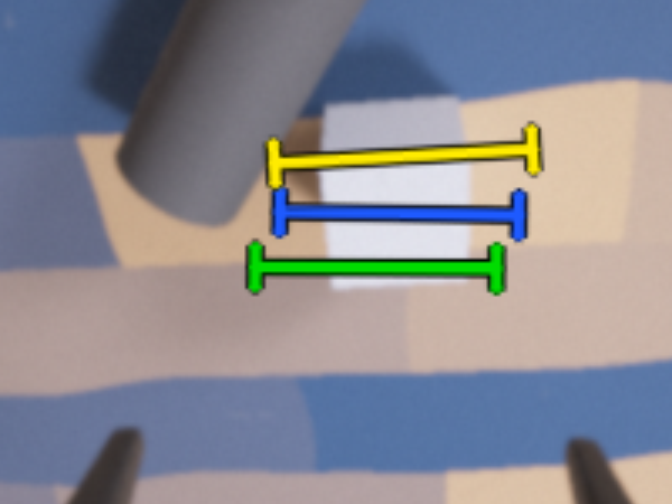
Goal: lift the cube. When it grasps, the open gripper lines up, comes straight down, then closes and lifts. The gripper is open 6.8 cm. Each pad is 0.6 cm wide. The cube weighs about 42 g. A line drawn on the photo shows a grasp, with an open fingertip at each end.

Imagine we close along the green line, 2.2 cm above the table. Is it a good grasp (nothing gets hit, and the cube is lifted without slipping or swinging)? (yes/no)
no
